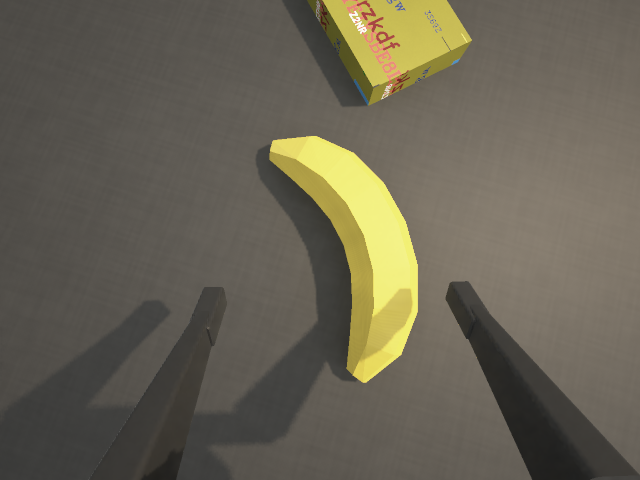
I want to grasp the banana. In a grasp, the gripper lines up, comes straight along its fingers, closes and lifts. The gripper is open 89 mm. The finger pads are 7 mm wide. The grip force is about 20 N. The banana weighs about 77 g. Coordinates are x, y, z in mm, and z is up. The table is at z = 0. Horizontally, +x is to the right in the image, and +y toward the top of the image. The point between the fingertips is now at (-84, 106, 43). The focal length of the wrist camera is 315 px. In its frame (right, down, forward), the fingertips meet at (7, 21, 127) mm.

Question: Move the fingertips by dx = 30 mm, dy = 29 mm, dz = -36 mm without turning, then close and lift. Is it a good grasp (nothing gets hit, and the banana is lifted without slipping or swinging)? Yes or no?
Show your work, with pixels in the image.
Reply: Open fingertips: (304, 235) and (471, 232)
Their height above the table: 8 mm
Way in: clear.
The fingers overlap it by 31 mm from their tips.
Width at the pads: 37 mm
Once gripped, the pads press on it head-on.
Weight: about 77 g
Center of mass: (360, 239)
The pads can hold that.
Answer: Yes

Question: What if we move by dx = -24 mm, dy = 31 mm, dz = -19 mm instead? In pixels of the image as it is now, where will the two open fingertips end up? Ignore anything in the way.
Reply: (187, 226) and (376, 223)

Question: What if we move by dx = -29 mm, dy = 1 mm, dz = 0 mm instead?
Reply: (153, 293) and (376, 288)

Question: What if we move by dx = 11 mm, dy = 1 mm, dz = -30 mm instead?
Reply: (265, 291) and (443, 287)
